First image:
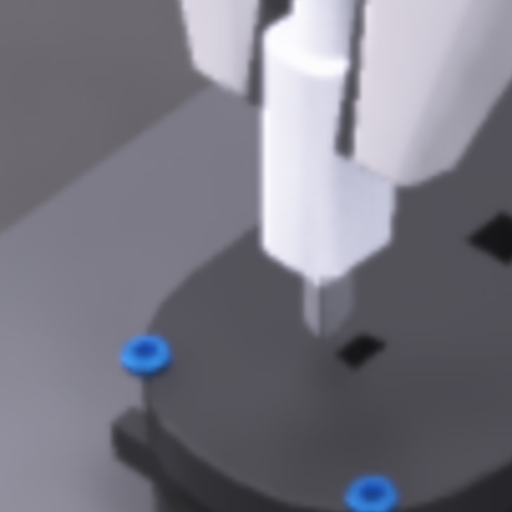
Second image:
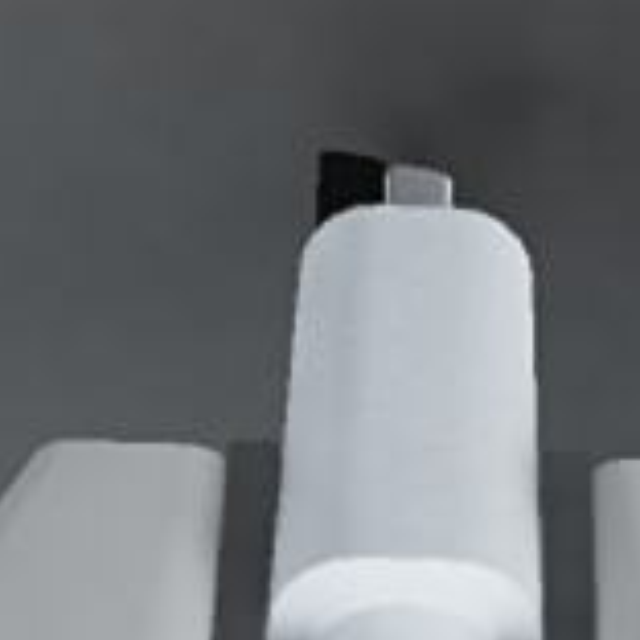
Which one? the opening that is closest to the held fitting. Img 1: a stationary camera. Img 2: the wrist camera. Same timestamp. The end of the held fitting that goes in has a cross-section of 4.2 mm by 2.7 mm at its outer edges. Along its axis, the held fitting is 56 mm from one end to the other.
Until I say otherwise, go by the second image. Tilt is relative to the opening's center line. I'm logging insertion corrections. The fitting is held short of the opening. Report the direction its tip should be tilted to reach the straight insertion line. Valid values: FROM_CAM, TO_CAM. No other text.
FROM_CAM
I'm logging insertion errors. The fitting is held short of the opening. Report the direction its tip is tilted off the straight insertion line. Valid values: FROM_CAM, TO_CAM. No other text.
TO_CAM
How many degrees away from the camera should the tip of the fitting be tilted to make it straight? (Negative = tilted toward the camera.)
5.5°
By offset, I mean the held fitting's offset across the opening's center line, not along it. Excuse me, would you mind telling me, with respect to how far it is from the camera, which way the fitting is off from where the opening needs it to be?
Too near the camera
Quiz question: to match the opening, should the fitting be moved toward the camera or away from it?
Away from it
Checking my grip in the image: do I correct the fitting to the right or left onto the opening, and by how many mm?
Left, 3 mm
